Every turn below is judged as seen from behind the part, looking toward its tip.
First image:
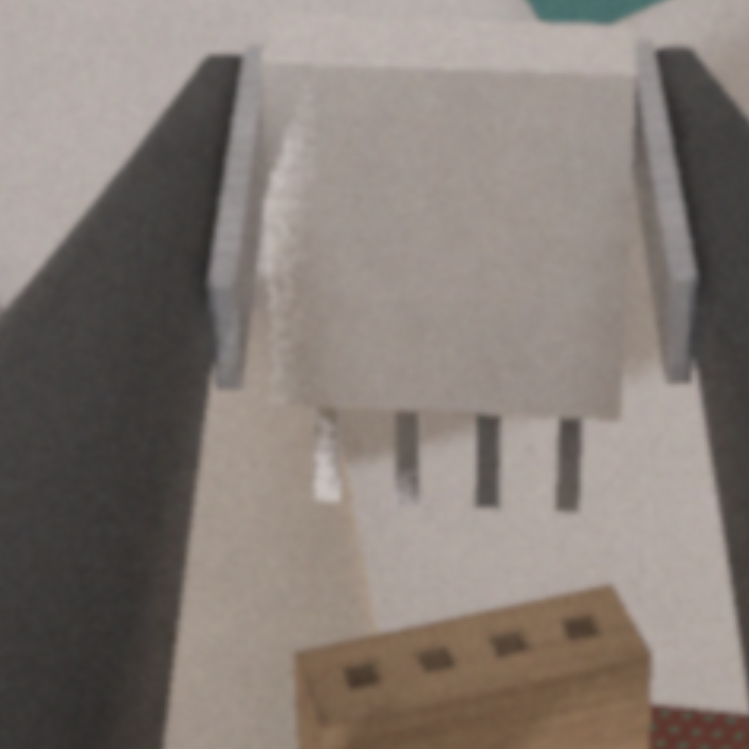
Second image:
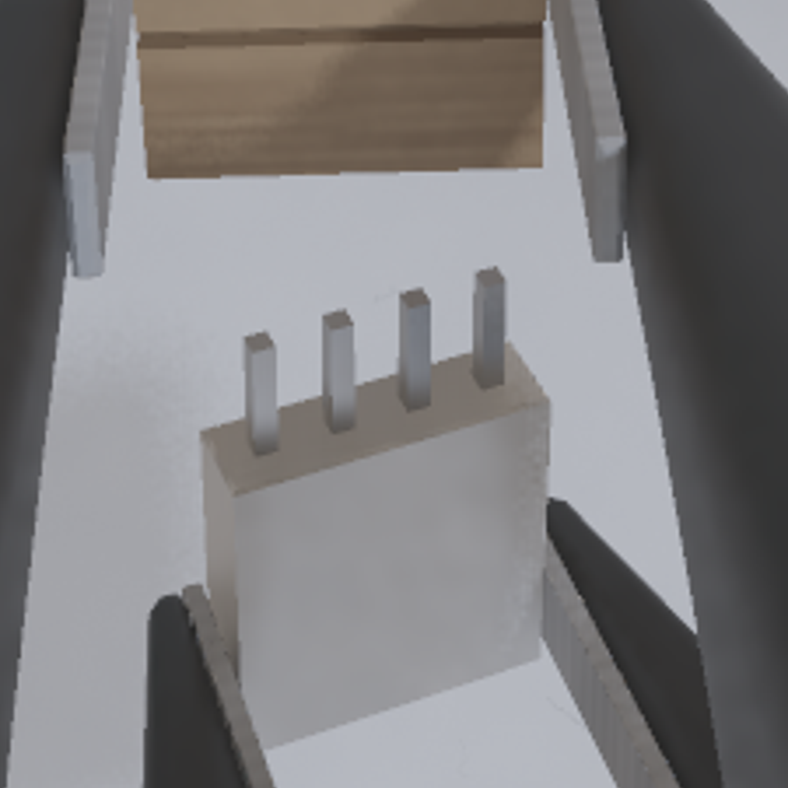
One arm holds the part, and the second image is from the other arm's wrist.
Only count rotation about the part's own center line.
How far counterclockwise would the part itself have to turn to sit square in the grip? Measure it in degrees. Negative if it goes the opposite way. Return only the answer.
4
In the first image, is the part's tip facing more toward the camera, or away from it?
Away
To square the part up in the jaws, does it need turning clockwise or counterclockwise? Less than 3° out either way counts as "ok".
Counterclockwise
